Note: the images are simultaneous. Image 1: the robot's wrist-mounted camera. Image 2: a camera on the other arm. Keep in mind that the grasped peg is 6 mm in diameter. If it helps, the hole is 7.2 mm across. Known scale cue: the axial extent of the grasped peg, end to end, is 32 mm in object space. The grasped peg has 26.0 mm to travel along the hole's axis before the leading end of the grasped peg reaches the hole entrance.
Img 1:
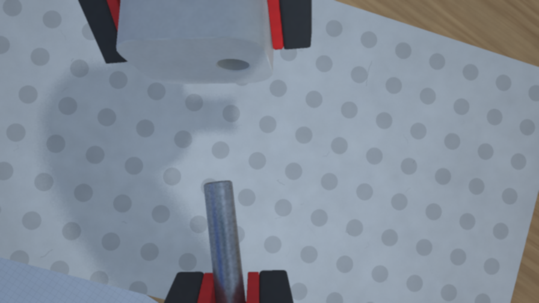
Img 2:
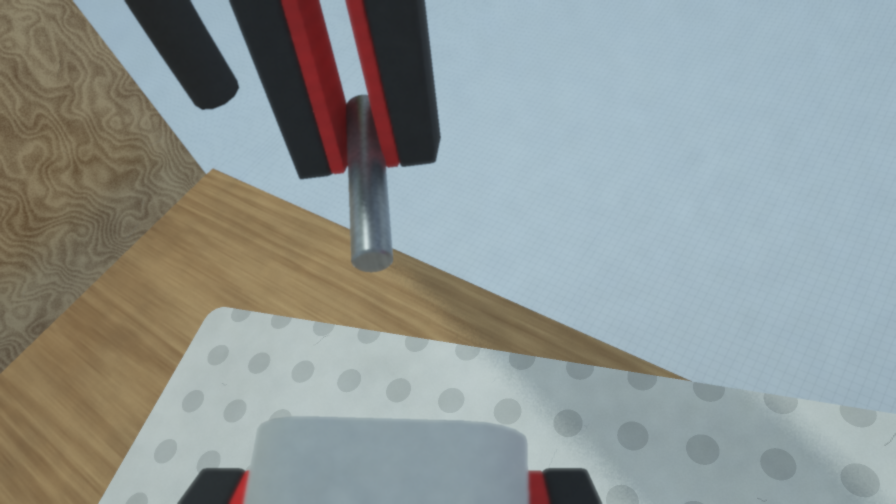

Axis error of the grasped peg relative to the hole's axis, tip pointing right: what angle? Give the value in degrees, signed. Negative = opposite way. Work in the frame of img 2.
+8
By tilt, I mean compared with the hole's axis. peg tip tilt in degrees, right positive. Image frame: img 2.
8
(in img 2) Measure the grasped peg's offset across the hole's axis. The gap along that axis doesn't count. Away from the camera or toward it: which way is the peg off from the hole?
toward
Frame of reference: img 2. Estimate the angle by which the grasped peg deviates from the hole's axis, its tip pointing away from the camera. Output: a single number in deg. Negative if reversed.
-4
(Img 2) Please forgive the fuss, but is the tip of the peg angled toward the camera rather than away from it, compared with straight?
Yes
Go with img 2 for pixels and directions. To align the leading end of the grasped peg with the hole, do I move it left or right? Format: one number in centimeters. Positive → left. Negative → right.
+0.15
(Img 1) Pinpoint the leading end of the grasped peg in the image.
(217, 182)
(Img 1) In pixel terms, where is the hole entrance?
(233, 65)
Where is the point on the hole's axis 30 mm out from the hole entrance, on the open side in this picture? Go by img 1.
(227, 201)
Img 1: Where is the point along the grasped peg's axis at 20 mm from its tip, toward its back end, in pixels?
(228, 280)
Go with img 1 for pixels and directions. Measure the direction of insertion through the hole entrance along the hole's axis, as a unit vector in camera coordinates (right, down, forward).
[0.03, -0.99, 0.15]
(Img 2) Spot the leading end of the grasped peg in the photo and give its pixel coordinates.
(372, 262)
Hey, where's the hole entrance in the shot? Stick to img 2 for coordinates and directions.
(340, 447)
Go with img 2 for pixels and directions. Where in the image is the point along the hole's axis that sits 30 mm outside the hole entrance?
(364, 244)
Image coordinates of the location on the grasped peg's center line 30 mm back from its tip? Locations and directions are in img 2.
(364, 112)
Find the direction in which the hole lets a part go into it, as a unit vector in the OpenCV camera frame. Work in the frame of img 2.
[-0.04, 0.87, -0.49]
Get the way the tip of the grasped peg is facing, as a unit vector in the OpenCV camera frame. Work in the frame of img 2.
[0.11, 0.84, -0.54]
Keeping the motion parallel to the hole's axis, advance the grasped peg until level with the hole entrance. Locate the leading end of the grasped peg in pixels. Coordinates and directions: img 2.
(352, 445)
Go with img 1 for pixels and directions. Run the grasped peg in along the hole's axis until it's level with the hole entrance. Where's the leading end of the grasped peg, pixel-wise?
(223, 63)
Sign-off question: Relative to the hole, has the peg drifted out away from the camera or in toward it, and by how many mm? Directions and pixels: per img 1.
In toward the camera, 1.0 mm
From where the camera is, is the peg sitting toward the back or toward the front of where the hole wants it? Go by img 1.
front
